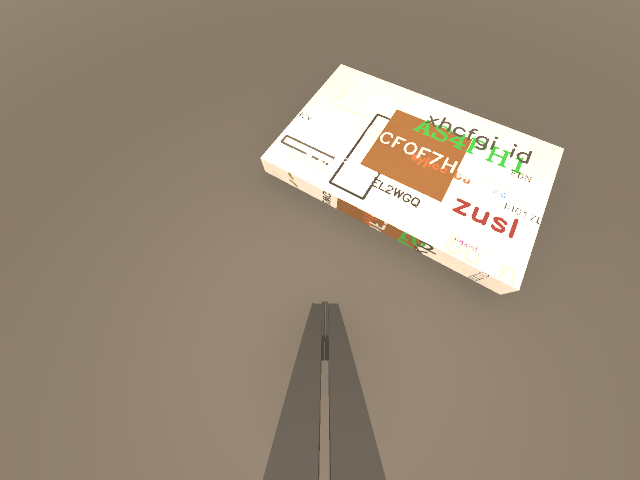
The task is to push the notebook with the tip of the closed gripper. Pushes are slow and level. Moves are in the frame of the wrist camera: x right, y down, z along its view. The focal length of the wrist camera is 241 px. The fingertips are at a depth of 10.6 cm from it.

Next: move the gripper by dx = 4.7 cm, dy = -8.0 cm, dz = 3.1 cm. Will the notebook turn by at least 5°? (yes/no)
no
